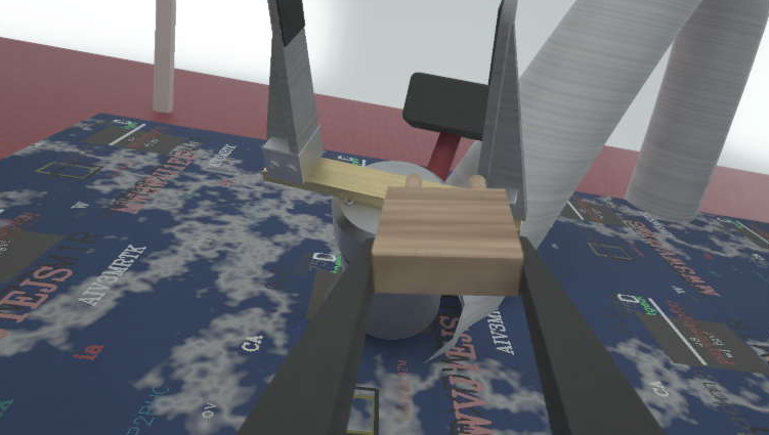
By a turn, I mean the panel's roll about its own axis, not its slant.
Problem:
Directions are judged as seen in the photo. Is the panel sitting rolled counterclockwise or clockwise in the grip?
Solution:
clockwise

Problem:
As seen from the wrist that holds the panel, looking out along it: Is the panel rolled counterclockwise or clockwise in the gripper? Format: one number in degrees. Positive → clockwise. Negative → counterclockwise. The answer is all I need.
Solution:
2

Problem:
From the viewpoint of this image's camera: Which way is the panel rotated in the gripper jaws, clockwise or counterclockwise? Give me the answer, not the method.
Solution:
clockwise
